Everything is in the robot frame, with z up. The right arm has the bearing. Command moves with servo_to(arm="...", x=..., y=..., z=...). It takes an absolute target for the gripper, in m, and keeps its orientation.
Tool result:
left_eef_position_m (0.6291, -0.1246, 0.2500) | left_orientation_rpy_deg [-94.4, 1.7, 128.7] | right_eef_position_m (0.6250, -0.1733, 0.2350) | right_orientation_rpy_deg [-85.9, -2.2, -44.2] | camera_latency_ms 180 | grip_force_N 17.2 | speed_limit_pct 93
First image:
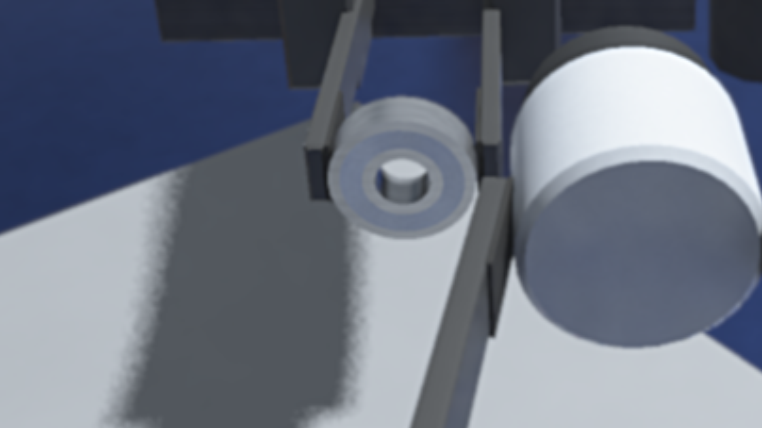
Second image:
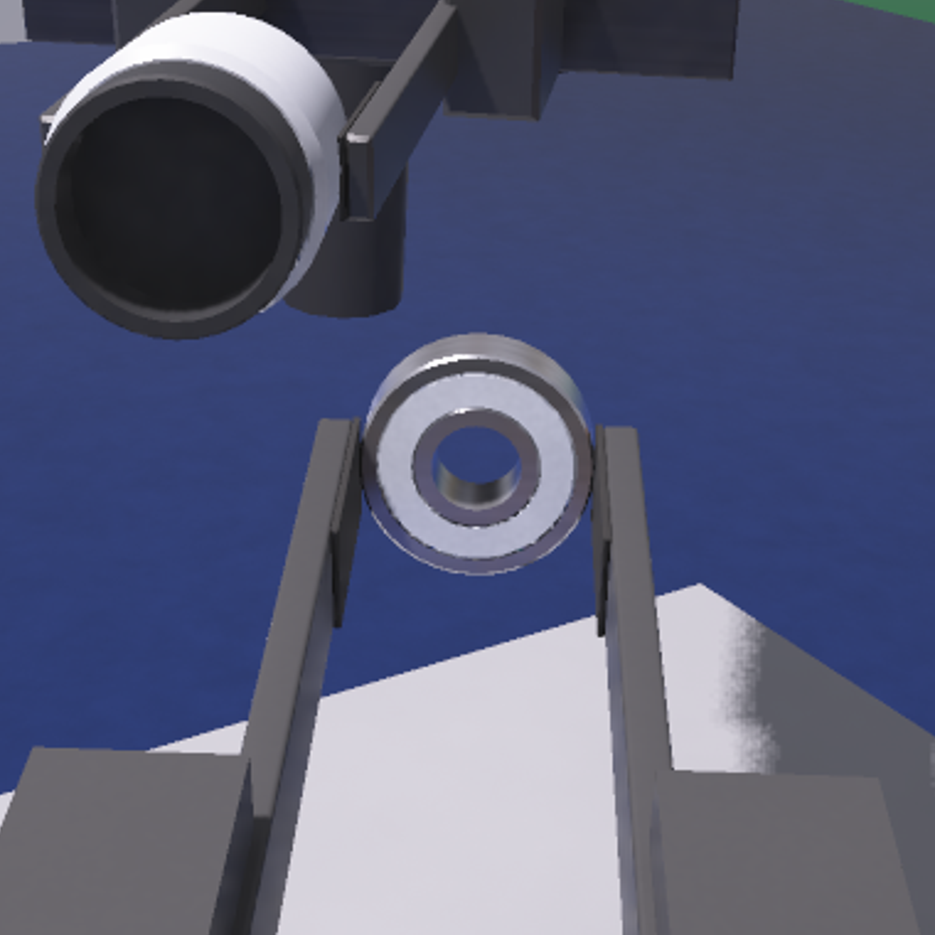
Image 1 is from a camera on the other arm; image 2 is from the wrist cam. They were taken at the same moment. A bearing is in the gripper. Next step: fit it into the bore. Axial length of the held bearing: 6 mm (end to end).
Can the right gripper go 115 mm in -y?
servo_to(arm="right", x=0.6250, y=-0.2883, z=0.2350)
